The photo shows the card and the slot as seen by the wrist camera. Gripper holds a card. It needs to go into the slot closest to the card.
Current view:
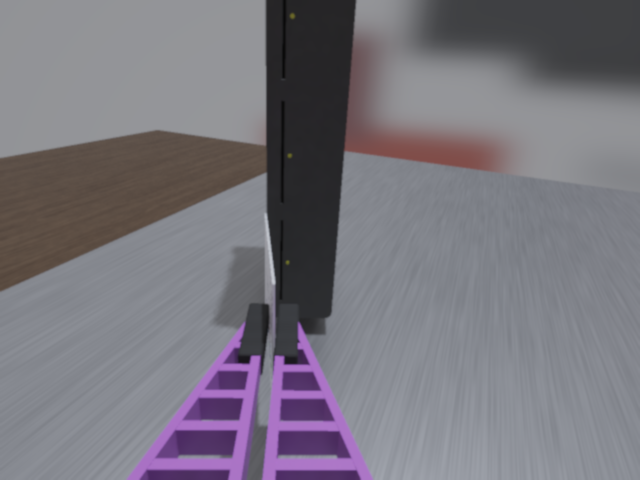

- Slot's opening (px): (281,262)
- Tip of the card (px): (265,259)
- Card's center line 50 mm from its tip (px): (269,302)
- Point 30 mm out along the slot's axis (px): (278,289)
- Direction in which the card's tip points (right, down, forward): [-0.16, -0.34, 0.93]
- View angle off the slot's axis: 29°
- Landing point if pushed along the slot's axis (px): (267,249)

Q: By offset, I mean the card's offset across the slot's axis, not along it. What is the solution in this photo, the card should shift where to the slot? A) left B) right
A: B

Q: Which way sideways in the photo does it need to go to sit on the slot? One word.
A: right

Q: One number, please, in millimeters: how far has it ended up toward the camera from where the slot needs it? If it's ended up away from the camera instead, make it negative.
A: +7.0 mm

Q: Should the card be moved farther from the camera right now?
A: Yes

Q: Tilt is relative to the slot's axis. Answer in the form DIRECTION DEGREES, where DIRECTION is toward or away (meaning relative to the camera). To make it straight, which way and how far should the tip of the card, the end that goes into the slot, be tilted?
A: toward 6

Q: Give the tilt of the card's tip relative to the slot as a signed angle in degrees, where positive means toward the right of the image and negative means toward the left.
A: -6°

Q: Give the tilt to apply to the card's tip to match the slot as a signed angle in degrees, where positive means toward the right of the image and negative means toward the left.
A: +6°
